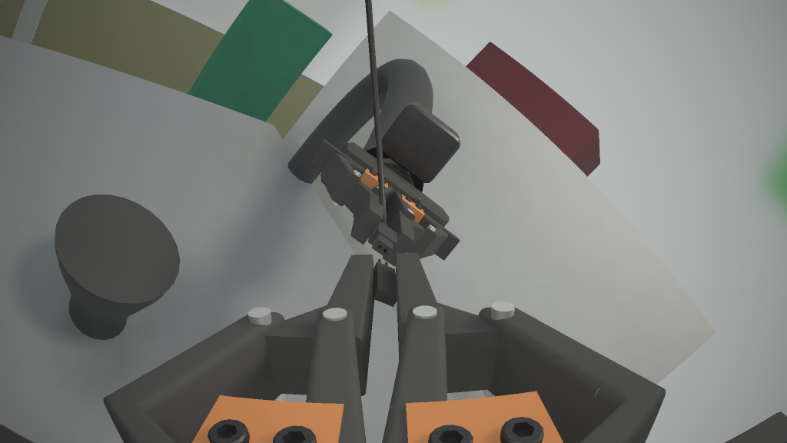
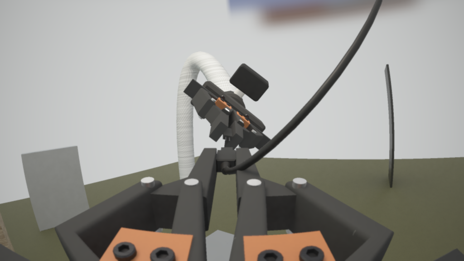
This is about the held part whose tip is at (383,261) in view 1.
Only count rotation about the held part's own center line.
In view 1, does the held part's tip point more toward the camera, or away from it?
Away
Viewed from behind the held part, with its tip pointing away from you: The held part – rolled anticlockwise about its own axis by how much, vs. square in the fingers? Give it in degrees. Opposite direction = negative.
-26.8
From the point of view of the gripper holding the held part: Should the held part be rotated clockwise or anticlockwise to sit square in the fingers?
Anticlockwise
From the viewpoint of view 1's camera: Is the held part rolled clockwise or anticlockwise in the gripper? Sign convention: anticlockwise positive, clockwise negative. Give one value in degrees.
-26.8
